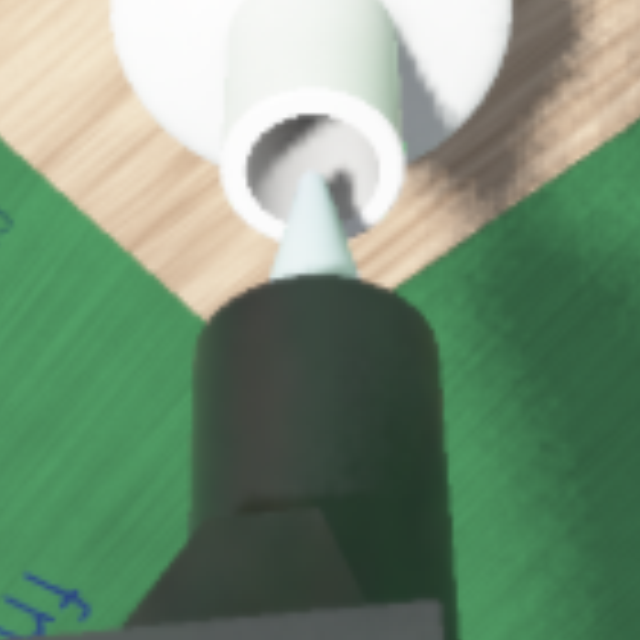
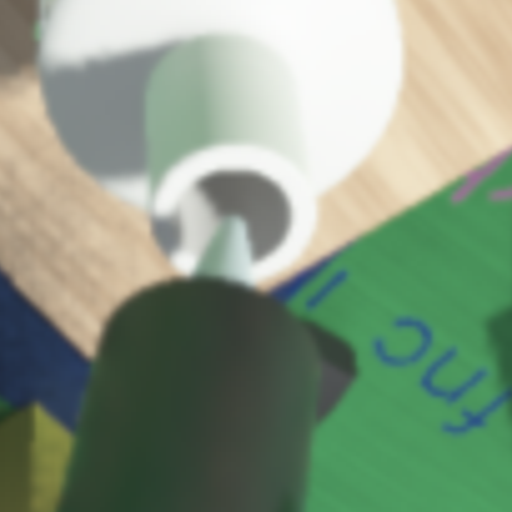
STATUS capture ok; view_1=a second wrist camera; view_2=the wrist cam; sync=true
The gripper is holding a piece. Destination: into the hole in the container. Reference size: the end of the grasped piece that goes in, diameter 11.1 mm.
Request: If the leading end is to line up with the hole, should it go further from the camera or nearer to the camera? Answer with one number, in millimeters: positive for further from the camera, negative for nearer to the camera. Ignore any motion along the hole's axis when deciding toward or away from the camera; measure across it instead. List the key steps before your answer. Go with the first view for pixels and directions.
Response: The first view: leading end at (312, 181), hole at (312, 172)
The second view: leading end at (232, 225), hole at (232, 218)
Let g be the gap along the axis, d the offset away from the first view's camera, and s the offset to the right in the first view
s ≈ 0.0 mm
In the first view it looks 0.8 mm out along the axis: 0.54 g + 0.84 d = 0.8
In the second view it looks 0.7 mm out along the axis: 0.57 g - 0.14 d + 0.81 s = 0.7
Solving: g = 1.3 mm, d = 0.1 mm
=> -0.1
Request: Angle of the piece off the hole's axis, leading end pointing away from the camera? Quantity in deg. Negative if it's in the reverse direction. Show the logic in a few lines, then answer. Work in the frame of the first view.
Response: Leading end at (312, 181)
30 mm back along its center line: (318, 440)
If it were straight, that would be at (314, 398)
The difference has a component of 44.6 px further from the camera
At about 10.12 px/mm, that's 44.6 / 10.12 = 4.4 mm
Its tail end leans asin(4.4 / 30) = 8° that way, so its leading end points nearer to the camera
=> -8
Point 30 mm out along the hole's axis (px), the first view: (314, 386)
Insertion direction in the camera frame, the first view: [-0.01, -0.66, 0.75]
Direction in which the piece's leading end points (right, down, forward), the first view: [-0.02, -0.76, 0.65]
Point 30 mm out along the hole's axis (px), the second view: (249, 419)
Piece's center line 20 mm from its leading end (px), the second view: (209, 353)
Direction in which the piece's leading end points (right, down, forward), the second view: [0.12, -0.63, 0.76]
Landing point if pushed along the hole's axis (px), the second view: (231, 218)
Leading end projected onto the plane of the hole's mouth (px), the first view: (312, 173)
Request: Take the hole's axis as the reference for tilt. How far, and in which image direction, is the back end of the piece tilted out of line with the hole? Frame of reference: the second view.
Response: 8° to the left
